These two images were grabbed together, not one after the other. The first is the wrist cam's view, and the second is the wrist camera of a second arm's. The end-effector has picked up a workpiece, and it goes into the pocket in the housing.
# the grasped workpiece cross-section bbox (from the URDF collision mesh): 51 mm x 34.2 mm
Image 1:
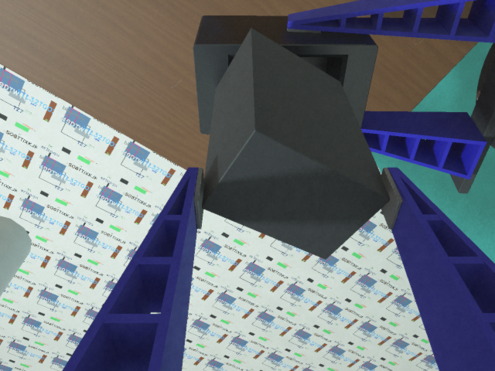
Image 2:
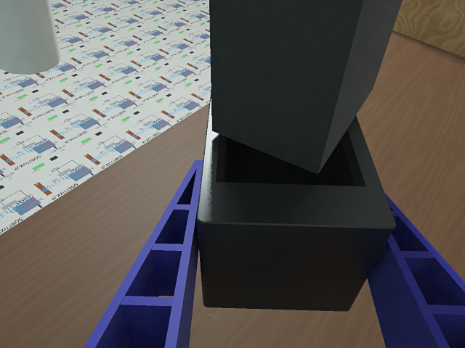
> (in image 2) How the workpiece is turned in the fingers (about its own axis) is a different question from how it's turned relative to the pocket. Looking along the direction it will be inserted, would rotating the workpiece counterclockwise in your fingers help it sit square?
Yes
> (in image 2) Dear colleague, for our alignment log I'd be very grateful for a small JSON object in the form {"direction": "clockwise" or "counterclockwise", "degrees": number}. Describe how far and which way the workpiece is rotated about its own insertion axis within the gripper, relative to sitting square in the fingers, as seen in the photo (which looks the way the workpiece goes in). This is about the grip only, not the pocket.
{"direction": "clockwise", "degrees": 30}
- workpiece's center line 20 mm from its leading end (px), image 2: [308, 51]
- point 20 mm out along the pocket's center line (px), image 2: [291, 63]
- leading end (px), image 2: [298, 108]
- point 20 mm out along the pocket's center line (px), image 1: [289, 112]
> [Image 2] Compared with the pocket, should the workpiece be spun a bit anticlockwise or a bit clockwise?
anticlockwise
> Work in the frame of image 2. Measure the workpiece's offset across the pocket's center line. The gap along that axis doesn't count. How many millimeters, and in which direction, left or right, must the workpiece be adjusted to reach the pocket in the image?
4.5 mm, left
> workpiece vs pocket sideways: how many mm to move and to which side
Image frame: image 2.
4.5 mm, left
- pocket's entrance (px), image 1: [285, 93]
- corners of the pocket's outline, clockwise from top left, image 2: [228, 75], [326, 78], [356, 181], [223, 177]
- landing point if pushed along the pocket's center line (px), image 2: [298, 112]
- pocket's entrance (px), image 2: [282, 120]
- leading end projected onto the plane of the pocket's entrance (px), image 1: [277, 83]
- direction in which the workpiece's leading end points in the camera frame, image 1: [-0.01, -0.63, 0.78]
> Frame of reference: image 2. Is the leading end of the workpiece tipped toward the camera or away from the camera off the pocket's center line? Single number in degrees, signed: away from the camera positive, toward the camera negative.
0
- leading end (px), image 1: [277, 85]
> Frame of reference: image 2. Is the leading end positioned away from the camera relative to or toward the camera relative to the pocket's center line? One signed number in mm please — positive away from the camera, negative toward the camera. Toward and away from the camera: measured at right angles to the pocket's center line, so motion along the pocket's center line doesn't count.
5.3
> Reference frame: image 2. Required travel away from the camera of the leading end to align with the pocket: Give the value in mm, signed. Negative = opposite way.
-5.3
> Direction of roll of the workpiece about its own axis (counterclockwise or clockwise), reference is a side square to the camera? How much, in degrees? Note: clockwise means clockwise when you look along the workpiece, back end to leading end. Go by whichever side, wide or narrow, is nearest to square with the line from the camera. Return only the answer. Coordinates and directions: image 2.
clockwise, 19°
